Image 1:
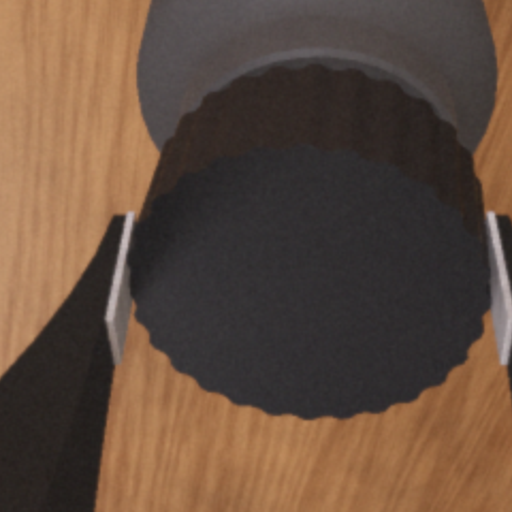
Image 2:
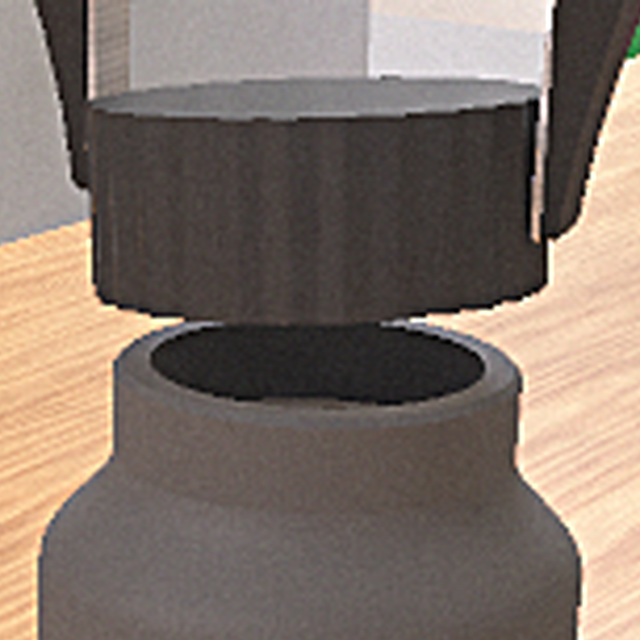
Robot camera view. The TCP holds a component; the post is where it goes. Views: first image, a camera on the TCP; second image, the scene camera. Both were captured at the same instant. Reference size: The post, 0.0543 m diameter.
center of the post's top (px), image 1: [317, 174]
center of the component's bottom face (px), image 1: [317, 208]
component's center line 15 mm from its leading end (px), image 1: [310, 262]
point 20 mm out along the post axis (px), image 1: [318, 248]
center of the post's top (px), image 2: [317, 360]
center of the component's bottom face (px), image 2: [319, 286]
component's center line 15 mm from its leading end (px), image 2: [318, 166]
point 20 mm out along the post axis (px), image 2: [323, 206]
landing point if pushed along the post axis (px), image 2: [316, 360]
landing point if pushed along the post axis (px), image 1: [316, 174]
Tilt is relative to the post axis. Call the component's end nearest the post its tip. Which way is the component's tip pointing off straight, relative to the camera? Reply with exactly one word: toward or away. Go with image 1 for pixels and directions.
away
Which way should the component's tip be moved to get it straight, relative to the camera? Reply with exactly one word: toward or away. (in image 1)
toward
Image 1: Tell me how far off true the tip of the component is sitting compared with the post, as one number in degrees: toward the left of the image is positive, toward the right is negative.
-4°
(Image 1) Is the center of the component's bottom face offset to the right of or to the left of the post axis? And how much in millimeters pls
left, 0.1 mm
